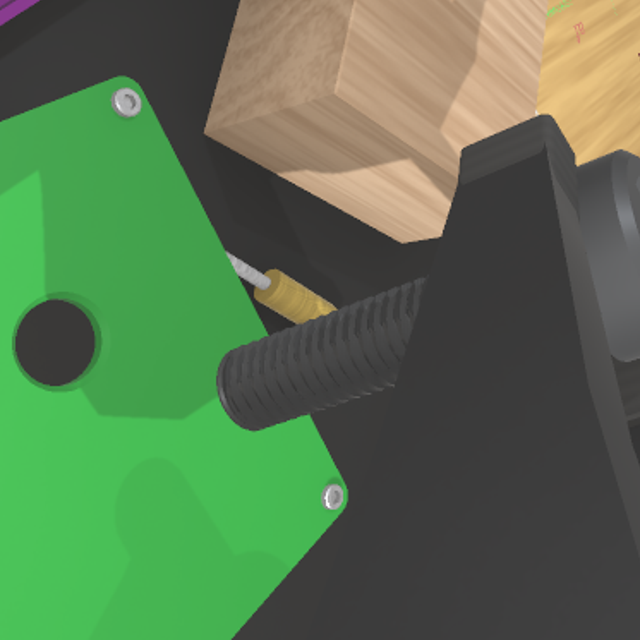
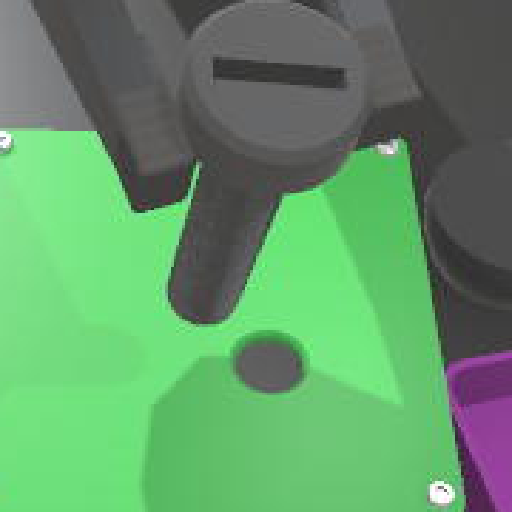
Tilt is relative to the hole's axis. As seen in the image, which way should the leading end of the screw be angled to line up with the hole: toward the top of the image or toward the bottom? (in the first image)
top
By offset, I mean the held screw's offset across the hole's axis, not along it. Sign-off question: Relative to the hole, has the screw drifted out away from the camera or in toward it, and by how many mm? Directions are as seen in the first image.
Out away from the camera, 15 mm
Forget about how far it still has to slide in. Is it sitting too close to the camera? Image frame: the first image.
No
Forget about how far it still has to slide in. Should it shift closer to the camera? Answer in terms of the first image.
Yes
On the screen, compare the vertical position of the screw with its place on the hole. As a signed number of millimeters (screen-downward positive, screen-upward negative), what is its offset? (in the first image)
+12 mm
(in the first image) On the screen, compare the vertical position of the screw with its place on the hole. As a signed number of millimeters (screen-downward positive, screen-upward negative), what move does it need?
-12 mm
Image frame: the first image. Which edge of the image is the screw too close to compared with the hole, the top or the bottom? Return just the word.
bottom
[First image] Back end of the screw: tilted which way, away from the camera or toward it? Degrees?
Away from the camera, 10°
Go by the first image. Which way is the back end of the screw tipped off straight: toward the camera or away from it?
The back end is tipped away from the camera.
